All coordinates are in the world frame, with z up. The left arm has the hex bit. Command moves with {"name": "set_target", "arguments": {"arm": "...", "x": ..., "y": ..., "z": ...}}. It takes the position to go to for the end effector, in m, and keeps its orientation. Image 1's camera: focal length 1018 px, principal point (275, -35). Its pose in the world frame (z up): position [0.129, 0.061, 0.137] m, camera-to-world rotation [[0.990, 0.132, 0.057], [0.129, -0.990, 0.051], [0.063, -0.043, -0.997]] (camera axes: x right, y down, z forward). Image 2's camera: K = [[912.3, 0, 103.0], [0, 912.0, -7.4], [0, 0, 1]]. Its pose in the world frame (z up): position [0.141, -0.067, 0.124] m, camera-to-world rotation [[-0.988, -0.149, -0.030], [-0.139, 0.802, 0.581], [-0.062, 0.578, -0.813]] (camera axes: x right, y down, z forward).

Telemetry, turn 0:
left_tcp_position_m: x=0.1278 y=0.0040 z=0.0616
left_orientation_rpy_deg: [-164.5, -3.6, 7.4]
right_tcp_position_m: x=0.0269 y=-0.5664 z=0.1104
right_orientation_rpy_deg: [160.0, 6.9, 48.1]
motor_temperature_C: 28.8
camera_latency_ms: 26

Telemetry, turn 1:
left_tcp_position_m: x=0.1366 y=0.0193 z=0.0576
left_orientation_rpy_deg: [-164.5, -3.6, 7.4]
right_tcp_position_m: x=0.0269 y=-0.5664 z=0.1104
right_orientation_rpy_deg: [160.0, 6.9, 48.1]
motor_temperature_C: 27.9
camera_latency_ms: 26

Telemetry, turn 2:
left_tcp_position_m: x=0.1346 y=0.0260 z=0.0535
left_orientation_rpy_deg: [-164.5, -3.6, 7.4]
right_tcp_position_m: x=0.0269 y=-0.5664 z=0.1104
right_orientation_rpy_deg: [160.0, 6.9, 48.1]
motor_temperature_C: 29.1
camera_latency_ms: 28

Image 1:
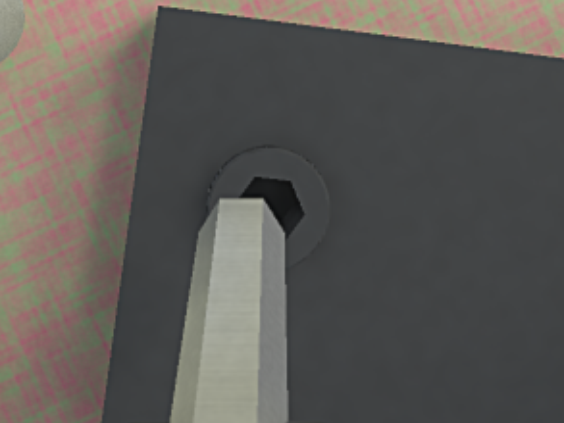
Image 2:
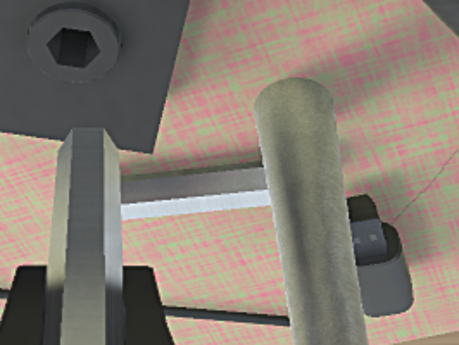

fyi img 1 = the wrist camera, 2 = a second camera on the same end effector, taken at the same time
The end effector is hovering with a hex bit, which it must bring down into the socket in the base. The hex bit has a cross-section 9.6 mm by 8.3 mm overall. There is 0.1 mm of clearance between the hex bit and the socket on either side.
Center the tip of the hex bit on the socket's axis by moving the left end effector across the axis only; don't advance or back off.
{"name": "set_target", "arguments": {"arm": "left", "x": 0.1392, "y": 0.0244, "z": 0.0535}}
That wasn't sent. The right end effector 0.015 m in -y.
{"name": "set_target", "arguments": {"arm": "right", "x": 0.0269, "y": -0.5814, "z": 0.1104}}
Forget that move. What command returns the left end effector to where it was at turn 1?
{"name": "set_target", "arguments": {"arm": "left", "x": 0.1366, "y": 0.0193, "z": 0.0576}}
